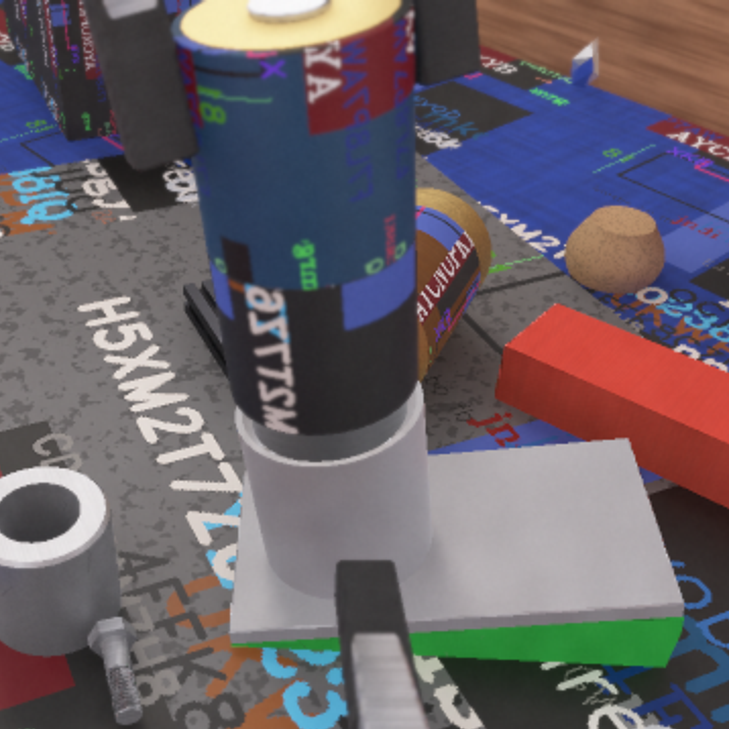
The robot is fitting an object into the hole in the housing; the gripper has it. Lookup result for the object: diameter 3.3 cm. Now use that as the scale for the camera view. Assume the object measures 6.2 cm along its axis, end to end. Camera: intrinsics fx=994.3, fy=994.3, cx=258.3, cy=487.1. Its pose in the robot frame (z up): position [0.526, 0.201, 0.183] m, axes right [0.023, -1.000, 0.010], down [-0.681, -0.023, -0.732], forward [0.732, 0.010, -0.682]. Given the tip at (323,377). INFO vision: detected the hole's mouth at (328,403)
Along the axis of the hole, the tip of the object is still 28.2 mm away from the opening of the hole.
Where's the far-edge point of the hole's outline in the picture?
(321,358)
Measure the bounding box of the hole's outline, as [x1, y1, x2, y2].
[251, 357, 406, 455]
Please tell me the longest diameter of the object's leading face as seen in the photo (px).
188
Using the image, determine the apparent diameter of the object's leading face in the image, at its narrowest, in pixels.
110
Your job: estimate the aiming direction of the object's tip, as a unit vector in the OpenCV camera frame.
[0.12, 0.74, 0.66]
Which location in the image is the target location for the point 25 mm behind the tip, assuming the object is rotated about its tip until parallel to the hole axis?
(305,251)
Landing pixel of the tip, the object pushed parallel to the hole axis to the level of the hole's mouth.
(340,493)
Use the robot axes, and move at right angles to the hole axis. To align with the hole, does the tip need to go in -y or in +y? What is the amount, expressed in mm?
1.7 mm +y
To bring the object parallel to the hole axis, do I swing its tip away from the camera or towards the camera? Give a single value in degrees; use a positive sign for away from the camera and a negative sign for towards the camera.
+0.7
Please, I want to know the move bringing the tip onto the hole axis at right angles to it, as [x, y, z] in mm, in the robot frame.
[28.9, 1.7, -0.4]
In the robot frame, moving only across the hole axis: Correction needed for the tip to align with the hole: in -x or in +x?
+x
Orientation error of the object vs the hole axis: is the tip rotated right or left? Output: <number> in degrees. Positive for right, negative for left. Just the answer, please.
-2.6
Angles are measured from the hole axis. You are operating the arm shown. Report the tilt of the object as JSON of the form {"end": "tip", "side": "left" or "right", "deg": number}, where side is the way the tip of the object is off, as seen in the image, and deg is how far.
{"end": "tip", "side": "left", "deg": 2.6}
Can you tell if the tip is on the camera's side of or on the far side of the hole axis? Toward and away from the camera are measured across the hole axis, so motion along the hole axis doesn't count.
Camera's side
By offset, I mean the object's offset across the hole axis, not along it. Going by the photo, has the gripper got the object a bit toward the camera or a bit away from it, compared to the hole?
A bit toward the camera, 28.9 mm.
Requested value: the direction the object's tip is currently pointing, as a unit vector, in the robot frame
[-0.02, -0.13, -0.99]
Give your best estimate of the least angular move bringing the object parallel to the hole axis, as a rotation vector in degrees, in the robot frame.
[-3, -1, 0]
